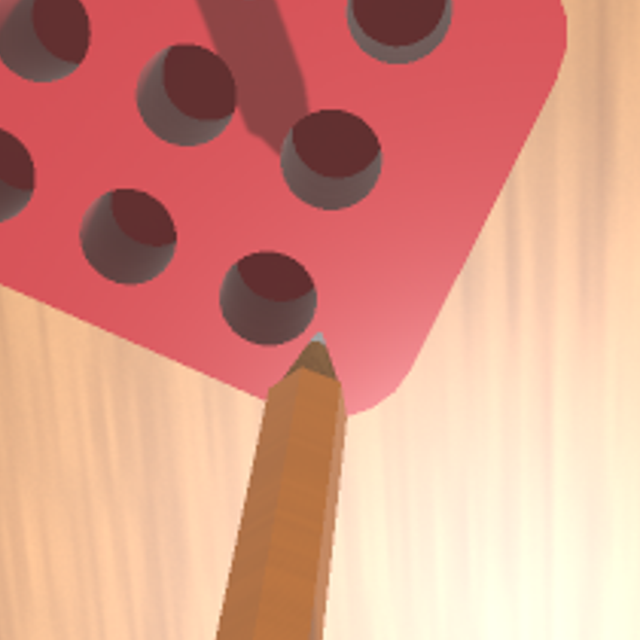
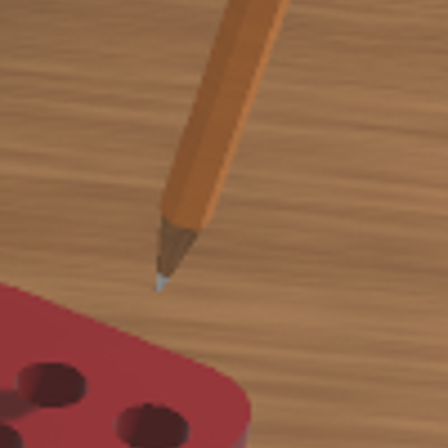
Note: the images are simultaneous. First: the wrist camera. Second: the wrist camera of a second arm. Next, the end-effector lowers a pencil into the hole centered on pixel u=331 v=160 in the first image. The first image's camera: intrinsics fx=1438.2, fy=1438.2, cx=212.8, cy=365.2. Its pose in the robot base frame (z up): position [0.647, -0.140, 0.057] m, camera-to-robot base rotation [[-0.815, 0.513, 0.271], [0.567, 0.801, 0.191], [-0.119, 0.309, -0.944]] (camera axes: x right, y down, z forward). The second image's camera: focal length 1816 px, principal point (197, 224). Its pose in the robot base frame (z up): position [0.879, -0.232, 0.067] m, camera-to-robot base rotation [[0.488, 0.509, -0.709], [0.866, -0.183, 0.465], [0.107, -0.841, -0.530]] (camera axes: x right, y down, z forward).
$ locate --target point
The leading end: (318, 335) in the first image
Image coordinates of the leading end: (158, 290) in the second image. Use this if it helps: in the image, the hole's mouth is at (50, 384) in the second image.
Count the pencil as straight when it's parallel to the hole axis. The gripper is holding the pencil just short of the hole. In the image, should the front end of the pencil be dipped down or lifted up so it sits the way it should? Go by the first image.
down
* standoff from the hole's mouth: 21.4 mm
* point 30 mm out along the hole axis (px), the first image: (318, 211)
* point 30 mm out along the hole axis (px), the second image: (63, 230)
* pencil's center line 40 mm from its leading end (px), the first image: (284, 547)
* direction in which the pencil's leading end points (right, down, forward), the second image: [-0.28, 0.79, 0.54]
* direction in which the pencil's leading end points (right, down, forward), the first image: [0.14, -0.47, 0.87]
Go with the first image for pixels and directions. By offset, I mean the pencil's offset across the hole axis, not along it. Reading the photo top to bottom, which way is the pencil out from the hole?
Toward the bottom
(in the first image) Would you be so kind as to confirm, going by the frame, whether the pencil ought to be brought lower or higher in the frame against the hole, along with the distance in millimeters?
Higher, 15.7 mm
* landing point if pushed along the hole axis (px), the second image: (145, 398)
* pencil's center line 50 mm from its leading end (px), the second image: (252, 19)
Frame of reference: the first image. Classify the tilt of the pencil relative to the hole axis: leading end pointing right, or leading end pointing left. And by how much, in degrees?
right, 1°
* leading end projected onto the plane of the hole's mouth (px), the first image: (327, 285)
